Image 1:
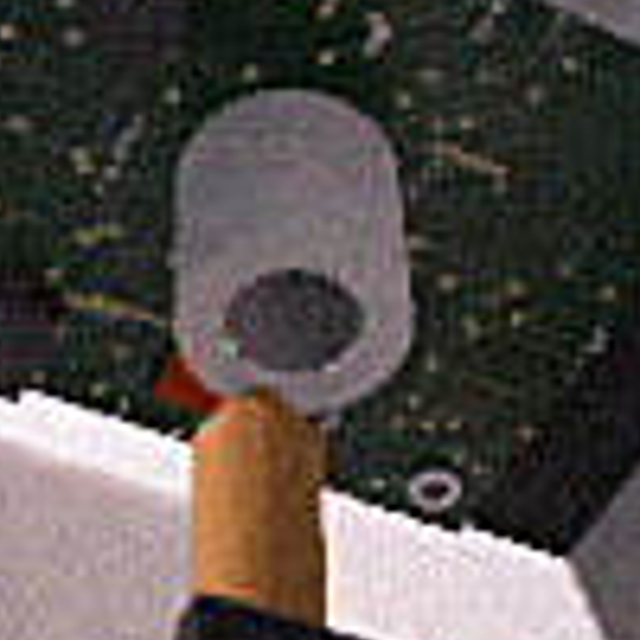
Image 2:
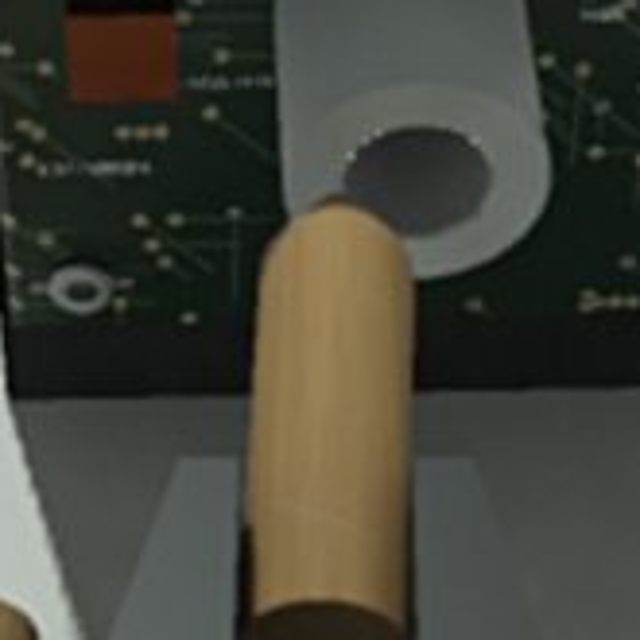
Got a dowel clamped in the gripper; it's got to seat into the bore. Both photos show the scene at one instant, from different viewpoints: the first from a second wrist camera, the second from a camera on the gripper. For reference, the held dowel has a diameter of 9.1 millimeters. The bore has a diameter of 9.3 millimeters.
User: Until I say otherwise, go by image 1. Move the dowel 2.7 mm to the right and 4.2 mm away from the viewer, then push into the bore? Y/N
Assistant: No. That move goes the wrong way. Swing the dowel's back end 4.0 degrees toward the viewer, pivoting on its tip. Move the dowel 2.7 mm to the right and 4.2 mm toward the viewer. Then guide it straight in.
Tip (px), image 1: (258, 394)
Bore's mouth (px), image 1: (294, 325)
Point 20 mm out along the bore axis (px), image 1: (304, 528)
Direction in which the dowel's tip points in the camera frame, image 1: [0.01, -0.73, 0.69]
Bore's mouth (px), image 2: (417, 184)
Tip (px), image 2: (339, 206)
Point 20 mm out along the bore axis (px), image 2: (443, 426)
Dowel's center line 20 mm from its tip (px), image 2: (330, 455)
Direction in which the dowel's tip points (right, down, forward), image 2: [0.03, -0.71, 0.70]
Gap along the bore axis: 2.3 mm
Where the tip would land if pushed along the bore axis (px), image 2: (337, 180)
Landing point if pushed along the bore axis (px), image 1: (257, 373)
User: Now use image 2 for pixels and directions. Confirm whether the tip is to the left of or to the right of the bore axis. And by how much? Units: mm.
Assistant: 4.9 mm left
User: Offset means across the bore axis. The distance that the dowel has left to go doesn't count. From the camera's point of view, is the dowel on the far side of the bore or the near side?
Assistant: The near side
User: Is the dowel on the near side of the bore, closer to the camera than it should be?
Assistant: Yes
